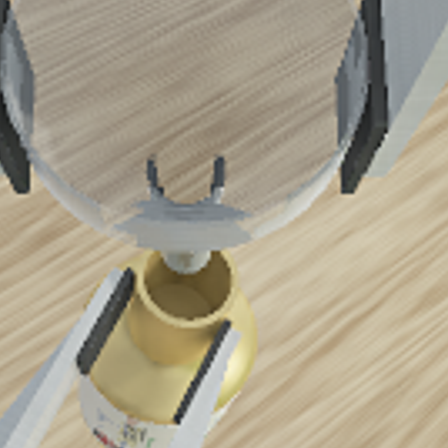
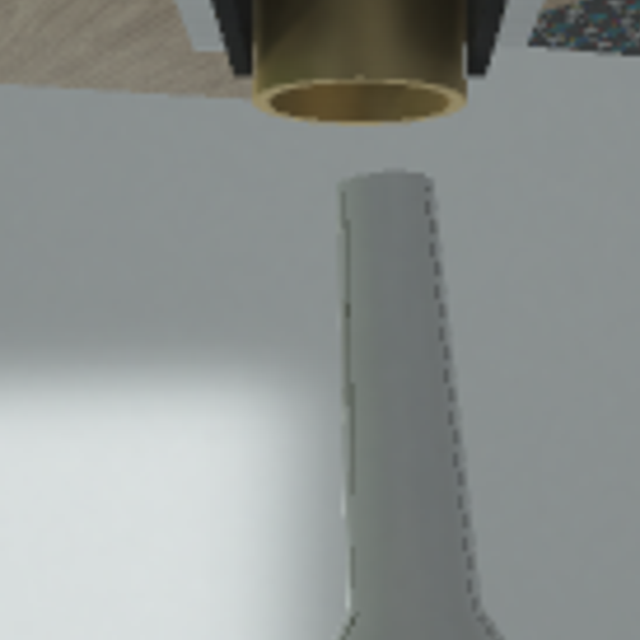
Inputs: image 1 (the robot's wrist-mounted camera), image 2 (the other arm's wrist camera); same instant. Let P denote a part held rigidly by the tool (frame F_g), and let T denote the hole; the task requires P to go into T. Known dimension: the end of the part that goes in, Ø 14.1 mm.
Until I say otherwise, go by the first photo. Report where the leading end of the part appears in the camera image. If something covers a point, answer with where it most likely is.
[186, 249]
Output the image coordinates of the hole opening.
[188, 278]
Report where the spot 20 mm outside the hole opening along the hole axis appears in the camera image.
[199, 245]
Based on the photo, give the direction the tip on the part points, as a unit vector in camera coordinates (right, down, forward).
[-0.03, 0.29, 0.96]
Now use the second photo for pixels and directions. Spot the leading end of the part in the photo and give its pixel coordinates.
[385, 185]
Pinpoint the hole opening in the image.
[359, 103]
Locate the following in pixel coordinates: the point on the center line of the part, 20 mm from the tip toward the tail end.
[397, 358]
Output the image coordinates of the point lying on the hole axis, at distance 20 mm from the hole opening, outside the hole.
[359, 277]
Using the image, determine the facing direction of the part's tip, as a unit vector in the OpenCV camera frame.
[-0.06, -0.96, 0.29]
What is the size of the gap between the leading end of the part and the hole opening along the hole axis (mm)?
9.2 mm
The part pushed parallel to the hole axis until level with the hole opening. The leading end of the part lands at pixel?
[384, 108]
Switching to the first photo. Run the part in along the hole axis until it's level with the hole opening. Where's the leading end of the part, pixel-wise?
[181, 264]
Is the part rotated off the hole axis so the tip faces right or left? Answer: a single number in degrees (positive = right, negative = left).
+5
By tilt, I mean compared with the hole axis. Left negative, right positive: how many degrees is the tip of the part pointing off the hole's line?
5°
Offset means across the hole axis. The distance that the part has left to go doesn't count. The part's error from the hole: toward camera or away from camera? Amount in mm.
Away from camera, 2.8 mm.
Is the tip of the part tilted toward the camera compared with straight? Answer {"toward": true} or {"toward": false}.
{"toward": false}
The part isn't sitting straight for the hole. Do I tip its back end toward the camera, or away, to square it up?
Away
